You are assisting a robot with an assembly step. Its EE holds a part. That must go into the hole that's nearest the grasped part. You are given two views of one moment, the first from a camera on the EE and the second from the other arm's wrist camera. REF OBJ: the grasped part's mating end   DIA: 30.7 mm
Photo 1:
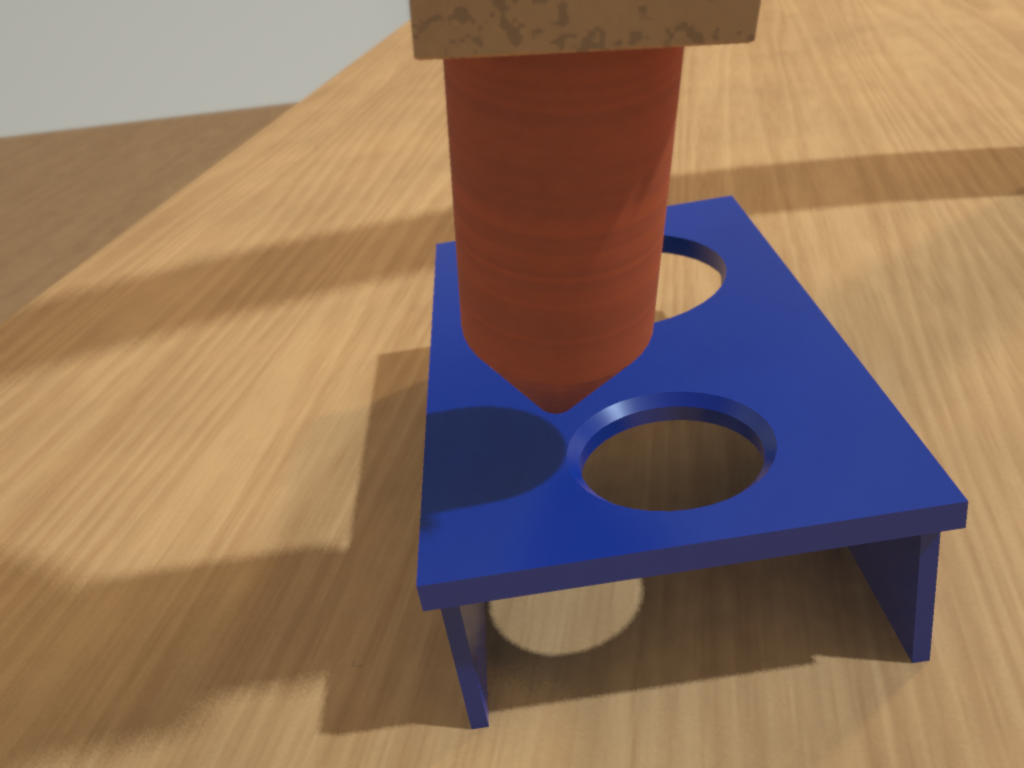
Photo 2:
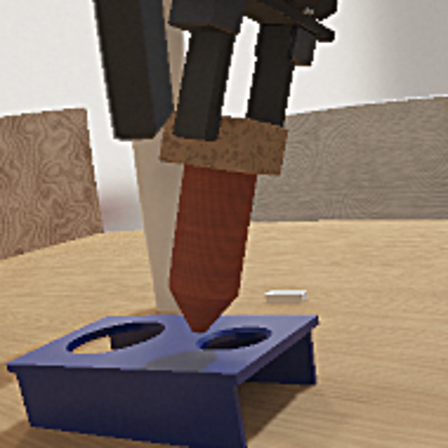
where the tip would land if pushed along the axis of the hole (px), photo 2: [201, 350]
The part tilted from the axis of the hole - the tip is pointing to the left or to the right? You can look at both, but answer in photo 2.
left
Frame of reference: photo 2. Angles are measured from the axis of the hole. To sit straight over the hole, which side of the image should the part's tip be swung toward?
Right
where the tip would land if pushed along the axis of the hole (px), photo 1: [562, 443]
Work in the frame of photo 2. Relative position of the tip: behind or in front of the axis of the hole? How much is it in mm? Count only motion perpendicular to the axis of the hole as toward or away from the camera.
in front, 11.6 mm
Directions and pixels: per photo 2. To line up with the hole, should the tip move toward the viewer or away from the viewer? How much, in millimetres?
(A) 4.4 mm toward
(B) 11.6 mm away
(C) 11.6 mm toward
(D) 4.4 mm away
B
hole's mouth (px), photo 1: [669, 446]
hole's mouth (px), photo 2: [233, 338]
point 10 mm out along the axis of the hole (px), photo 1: [665, 396]
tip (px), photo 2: [198, 331]
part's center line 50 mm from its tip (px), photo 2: [213, 217]
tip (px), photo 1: [555, 400]
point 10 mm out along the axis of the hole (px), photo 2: [230, 317]
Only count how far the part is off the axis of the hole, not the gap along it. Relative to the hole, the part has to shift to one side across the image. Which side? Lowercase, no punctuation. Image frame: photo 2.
right
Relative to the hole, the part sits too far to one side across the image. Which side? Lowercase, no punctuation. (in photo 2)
left
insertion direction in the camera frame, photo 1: [0.15, 0.86, 0.49]
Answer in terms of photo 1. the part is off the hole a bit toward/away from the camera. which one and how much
away, 4.8 mm
